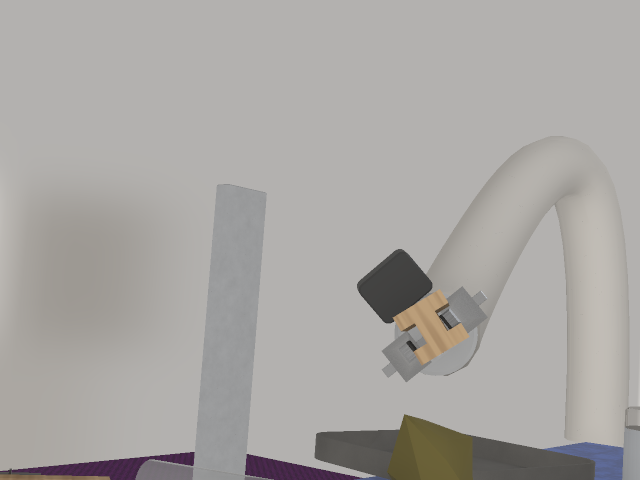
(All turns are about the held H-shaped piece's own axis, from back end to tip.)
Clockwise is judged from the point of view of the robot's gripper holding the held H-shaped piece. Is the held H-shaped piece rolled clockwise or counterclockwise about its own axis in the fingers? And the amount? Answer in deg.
counterclockwise, 7°

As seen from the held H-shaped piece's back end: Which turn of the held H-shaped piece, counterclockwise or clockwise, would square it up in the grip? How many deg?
clockwise, 7°

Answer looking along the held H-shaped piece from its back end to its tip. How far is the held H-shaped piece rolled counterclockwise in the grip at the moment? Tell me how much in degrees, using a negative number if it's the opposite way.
+7
